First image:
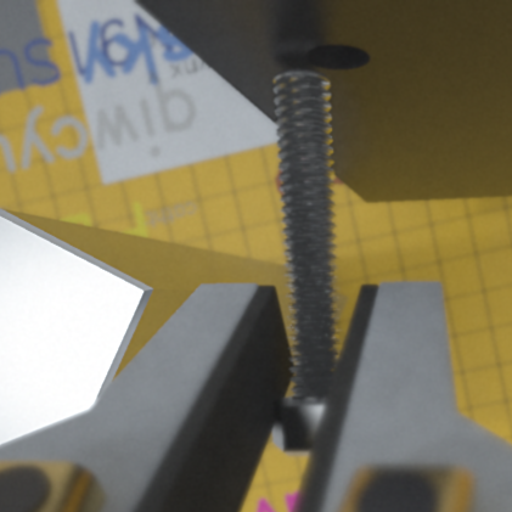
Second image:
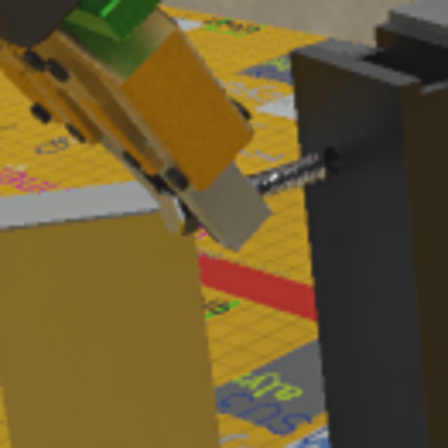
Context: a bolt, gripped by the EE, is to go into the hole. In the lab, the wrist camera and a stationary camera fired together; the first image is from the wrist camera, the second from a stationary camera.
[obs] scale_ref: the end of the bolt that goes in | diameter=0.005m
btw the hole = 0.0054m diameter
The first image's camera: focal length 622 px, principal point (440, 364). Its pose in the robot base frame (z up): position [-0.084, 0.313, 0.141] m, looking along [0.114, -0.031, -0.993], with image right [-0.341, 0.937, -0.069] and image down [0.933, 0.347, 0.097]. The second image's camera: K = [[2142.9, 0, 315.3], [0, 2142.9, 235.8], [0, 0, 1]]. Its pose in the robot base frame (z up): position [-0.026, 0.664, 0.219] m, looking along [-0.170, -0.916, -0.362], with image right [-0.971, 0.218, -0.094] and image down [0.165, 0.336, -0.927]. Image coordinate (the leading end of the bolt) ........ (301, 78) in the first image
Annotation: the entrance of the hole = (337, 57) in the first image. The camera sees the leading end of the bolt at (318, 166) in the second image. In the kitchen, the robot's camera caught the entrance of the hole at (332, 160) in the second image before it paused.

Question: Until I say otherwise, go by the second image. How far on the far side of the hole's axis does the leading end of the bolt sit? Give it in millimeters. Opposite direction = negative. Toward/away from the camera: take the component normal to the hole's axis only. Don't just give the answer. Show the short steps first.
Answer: The second image: tip at (318, 166), hole at (332, 160)
The first image: tip at (301, 78), hole at (337, 57)
Let g be the gap along the axis, d the offset away from the second image's camera, and s the offset downward in the second image
s ≈ 0.4 mm
In the second image it looks 2.8 mm out along the axis: 0.86 g + 0.52 d = 2.8
In the first image it looks -3.2 mm across the axis (right is positive): -0.82 d + 0.57 s = -3.2
Solving: g = 0.7 mm, d = 4.2 mm
Answer: 4.2
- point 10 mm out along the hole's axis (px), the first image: (343, 180)
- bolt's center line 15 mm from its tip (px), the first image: (310, 252)
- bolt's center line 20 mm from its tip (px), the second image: (229, 195)
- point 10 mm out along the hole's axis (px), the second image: (287, 174)
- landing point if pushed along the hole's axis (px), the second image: (321, 165)
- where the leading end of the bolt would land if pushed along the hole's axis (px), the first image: (301, 69)
